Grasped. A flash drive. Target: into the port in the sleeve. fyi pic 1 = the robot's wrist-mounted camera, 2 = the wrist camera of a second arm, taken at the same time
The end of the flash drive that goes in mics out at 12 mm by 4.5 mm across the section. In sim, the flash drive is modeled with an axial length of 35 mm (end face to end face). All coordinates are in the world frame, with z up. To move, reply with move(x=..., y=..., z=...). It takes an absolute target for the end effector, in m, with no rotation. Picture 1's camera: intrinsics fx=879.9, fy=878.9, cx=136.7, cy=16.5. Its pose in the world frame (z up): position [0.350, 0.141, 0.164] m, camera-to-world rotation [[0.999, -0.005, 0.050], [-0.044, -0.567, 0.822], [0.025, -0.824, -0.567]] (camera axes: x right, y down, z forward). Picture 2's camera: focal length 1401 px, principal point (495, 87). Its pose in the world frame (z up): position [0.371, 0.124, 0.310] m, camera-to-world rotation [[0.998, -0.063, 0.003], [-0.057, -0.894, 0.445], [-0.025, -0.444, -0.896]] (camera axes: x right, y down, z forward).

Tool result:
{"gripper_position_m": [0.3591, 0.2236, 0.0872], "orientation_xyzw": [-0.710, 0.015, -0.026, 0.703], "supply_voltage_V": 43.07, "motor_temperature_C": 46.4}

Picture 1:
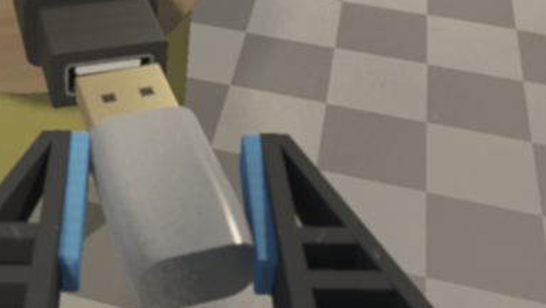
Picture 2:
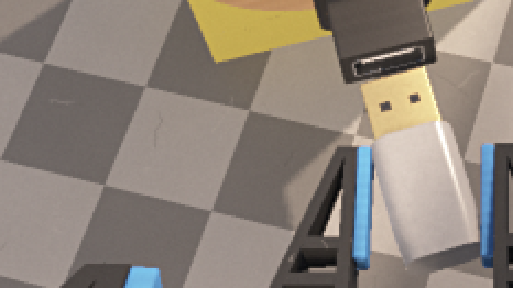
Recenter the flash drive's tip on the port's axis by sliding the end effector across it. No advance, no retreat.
move(x=0.3593, y=0.2236, z=0.0840)
